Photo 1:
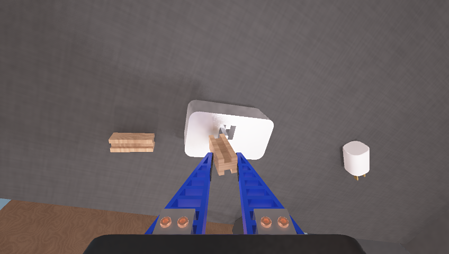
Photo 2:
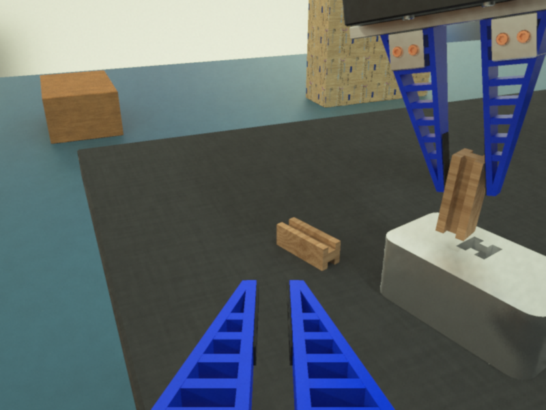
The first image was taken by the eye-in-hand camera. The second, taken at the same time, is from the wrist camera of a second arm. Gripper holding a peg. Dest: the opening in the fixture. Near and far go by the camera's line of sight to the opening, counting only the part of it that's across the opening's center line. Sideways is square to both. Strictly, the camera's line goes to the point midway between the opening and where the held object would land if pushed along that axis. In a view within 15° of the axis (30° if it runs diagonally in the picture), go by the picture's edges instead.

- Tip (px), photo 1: (216, 141)
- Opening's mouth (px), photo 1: (226, 132)
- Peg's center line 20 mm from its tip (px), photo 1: (221, 152)
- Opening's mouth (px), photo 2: (479, 247)
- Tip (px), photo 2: (455, 230)
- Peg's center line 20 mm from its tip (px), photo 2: (464, 194)
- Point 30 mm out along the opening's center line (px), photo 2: (490, 192)
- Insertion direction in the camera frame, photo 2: [0.00, 0.90, 0.44]
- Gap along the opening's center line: 0.0071 m
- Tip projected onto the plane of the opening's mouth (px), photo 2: (452, 243)
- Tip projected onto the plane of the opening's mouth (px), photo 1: (215, 137)
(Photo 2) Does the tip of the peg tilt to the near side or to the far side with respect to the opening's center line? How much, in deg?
Near side, 2°
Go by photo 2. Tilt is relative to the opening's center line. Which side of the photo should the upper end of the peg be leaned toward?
The left.
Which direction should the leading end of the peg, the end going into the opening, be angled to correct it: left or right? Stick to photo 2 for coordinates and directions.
right
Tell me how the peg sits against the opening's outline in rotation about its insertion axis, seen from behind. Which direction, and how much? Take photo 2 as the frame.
Counterclockwise, 12 degrees
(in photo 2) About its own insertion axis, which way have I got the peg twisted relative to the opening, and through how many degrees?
Counterclockwise, through 12 degrees.
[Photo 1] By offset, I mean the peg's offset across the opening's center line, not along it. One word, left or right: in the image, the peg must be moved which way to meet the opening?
right
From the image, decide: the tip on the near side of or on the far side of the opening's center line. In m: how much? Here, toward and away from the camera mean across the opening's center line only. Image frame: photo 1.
Far side, 0.0004 m
